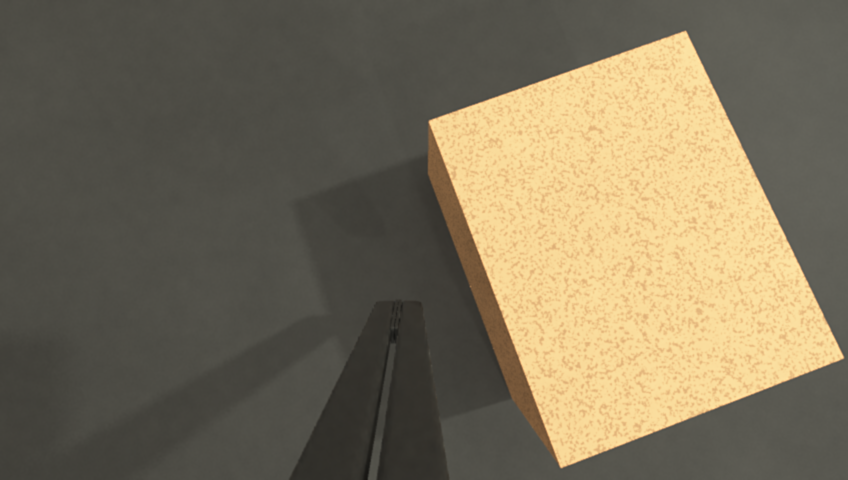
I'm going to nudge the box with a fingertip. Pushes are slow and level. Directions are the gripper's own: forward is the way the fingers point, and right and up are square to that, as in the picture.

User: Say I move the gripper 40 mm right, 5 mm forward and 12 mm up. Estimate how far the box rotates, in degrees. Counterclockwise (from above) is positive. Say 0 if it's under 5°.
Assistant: 0
